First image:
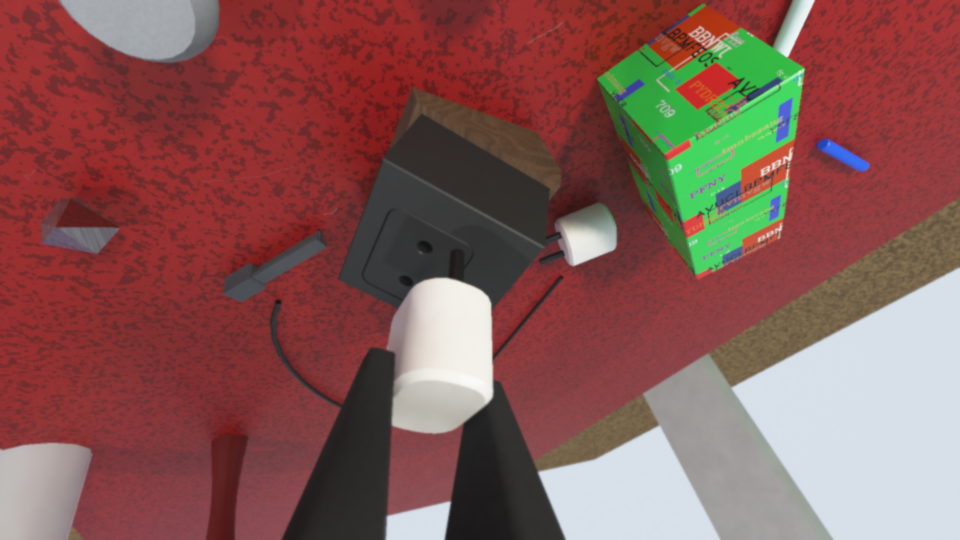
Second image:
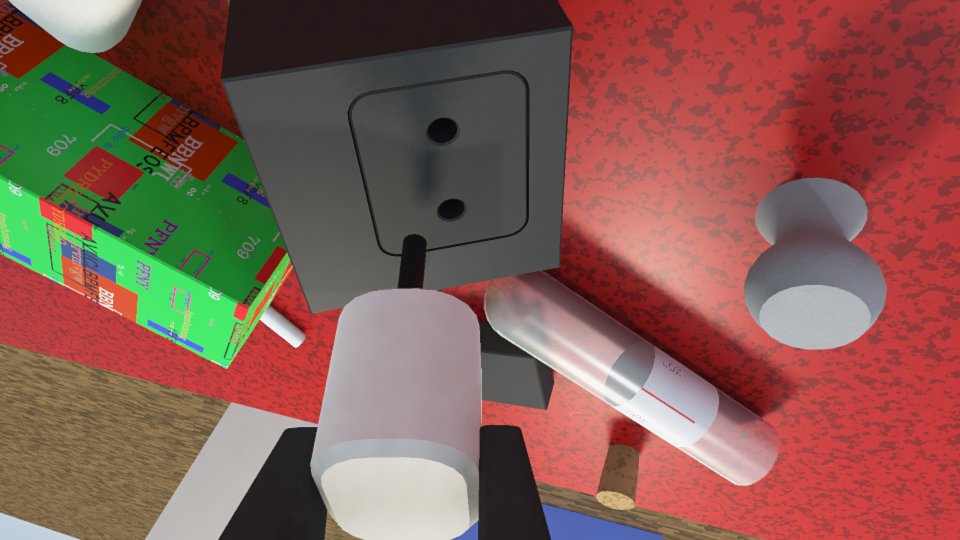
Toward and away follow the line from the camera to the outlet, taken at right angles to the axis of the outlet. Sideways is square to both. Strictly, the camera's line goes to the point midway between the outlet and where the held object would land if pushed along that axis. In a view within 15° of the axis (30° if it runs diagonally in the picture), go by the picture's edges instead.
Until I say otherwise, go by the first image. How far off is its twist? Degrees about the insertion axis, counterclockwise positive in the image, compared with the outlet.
-2

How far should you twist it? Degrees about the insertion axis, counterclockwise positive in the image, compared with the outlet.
+2

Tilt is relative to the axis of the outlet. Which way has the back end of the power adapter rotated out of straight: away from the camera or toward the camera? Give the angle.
Away from the camera, 2°

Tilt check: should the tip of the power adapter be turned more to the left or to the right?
right

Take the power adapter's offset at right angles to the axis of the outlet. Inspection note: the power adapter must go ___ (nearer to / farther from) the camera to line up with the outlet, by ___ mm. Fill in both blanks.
Farther from, 13.6 mm

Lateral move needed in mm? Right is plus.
-10.0 mm
